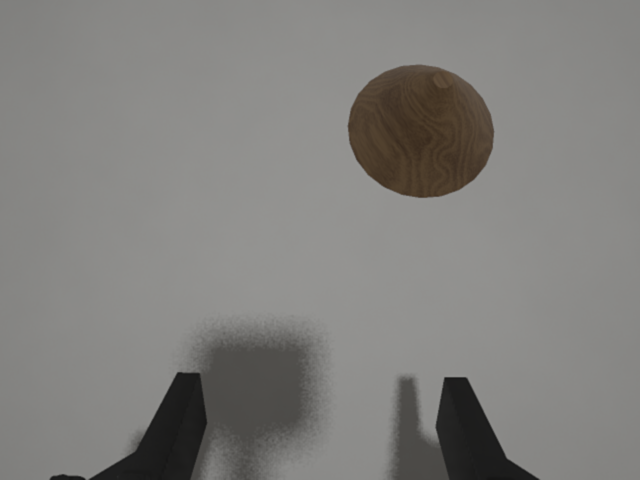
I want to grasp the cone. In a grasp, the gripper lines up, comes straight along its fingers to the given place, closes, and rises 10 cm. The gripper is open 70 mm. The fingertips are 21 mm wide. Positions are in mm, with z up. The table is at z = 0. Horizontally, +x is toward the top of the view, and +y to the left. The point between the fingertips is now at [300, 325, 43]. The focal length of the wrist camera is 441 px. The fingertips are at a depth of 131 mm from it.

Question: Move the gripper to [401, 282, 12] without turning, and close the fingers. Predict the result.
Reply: It slips out of the fingers as they lift.
